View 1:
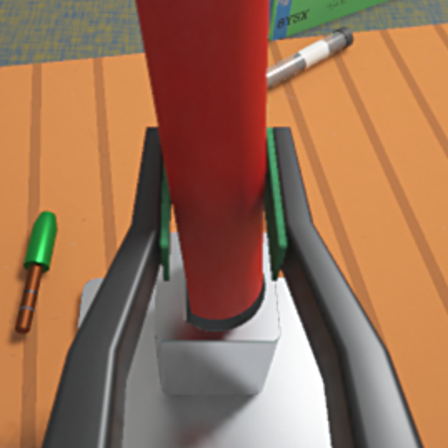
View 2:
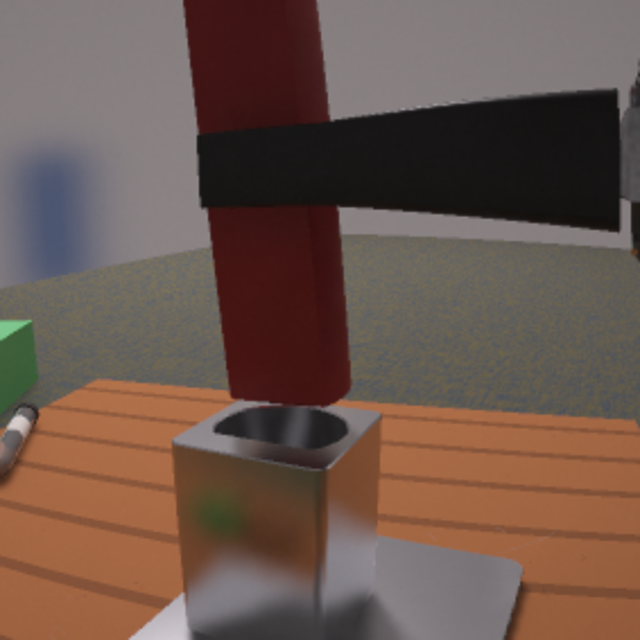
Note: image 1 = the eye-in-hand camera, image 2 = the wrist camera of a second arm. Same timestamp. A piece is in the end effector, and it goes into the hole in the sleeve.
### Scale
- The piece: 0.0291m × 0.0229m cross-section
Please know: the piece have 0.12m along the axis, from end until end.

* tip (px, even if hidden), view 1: [216, 277]
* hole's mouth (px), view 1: [215, 283]
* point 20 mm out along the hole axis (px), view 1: [218, 253]
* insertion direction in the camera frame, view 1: [0.00, 0.62, 0.79]
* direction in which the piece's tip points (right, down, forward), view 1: [0.08, 0.65, 0.76]
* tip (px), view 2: [290, 391]
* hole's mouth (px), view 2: [280, 426]
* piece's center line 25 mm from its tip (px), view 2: [281, 290]
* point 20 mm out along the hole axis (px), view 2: [279, 347]
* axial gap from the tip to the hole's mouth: 9.4 mm
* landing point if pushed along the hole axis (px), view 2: [291, 428]
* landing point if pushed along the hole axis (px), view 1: [215, 290]
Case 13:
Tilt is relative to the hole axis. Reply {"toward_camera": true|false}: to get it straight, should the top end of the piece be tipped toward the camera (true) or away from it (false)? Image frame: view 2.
{"toward_camera": false}
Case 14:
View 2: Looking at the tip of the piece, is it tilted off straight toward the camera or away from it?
Away
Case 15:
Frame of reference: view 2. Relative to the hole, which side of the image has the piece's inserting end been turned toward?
Right
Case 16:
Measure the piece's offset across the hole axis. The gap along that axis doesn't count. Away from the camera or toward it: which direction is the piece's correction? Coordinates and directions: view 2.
Away from the camera.
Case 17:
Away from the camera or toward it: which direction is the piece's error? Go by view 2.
Toward the camera.
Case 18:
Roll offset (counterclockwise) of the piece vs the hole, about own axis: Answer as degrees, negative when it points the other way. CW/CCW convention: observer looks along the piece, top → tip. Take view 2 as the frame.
+1
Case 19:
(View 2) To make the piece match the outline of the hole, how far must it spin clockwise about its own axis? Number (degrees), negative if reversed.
+1
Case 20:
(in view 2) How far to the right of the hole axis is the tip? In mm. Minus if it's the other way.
+2.5
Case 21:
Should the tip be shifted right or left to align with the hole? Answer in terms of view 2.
left
